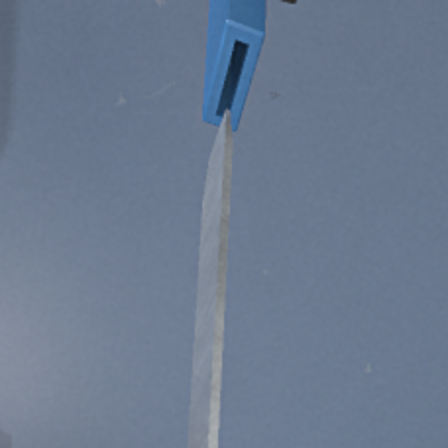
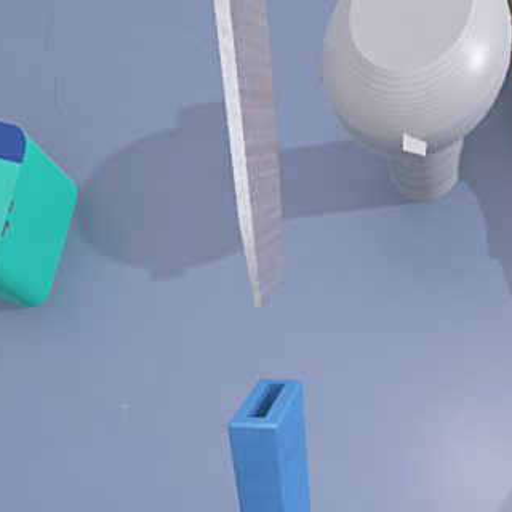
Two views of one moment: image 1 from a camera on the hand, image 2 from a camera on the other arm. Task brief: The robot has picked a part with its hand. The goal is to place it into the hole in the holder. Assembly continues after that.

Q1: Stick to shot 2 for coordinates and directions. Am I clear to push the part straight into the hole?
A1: Not yet. Roll the part 3.4° counterclockwise, as seen from its rear end. Shift the part 1.5 mm left. Then push it straight in.
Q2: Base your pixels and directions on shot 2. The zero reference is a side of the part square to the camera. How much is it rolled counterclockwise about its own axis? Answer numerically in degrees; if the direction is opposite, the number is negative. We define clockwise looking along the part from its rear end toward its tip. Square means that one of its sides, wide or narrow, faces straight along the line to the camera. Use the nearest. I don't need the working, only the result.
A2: -18.0
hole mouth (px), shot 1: (231, 81)
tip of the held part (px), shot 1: (219, 135)
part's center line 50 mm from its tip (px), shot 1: (203, 413)
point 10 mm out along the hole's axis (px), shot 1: (229, 129)
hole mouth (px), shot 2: (267, 399)
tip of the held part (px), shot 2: (269, 299)
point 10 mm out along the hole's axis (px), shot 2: (258, 316)
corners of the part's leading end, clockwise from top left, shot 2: (255, 308), (277, 291), (282, 291), (261, 308)
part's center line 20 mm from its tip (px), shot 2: (248, 69)
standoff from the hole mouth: 11.8 mm
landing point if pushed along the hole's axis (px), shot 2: (279, 399)
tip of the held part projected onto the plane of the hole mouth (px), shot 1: (222, 78)
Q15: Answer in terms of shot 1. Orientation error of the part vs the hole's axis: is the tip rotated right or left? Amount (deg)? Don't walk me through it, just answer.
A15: 0.0°
